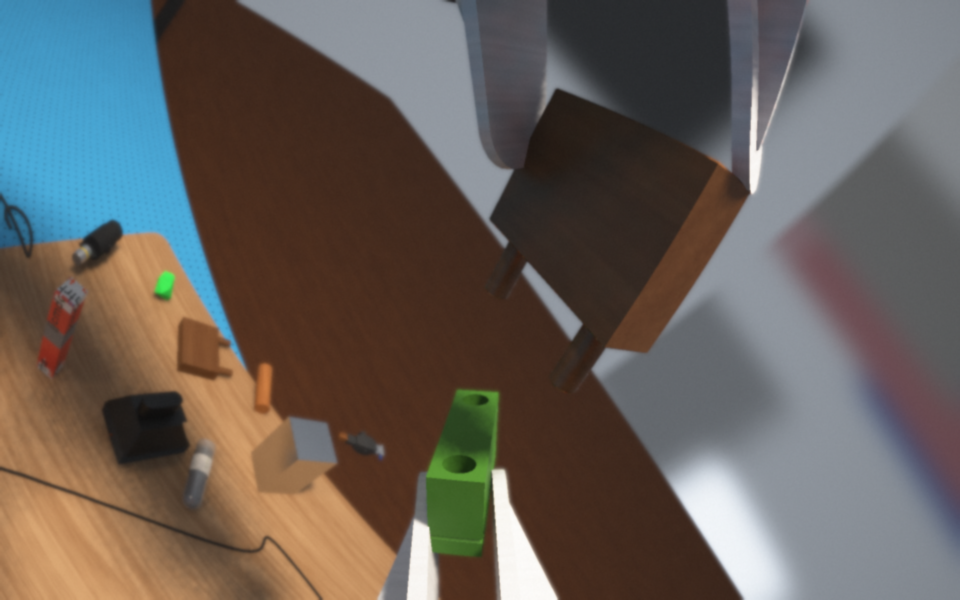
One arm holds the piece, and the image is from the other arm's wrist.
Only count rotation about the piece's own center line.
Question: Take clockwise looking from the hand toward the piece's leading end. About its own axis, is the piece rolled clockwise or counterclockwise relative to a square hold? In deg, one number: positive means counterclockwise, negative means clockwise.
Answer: -22
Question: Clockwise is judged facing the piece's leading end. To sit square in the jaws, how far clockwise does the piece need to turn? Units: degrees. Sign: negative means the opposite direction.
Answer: 22
